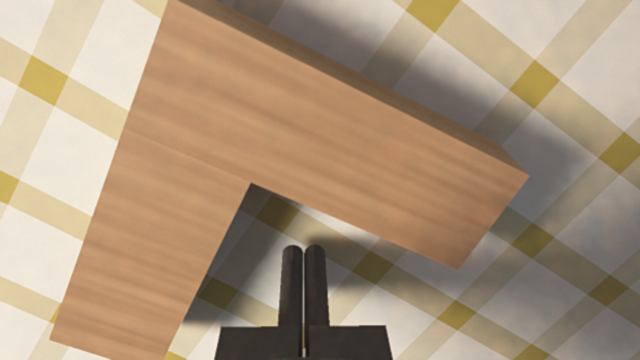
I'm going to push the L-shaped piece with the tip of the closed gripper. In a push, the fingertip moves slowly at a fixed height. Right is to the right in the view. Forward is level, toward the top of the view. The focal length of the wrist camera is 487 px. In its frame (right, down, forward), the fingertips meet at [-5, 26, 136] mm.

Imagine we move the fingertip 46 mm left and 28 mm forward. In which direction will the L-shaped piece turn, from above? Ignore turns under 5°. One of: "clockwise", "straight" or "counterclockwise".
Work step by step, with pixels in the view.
The push goes from [303, 271] to [119, 185].
In the view, it goes mostly left.
The center of mass is at [249, 186]. Projected to the push's height, it's at [251, 177].
The push's line passes below the center of mass.
Pushing left, below the center of mass, turns it clockwise.
Answer: clockwise
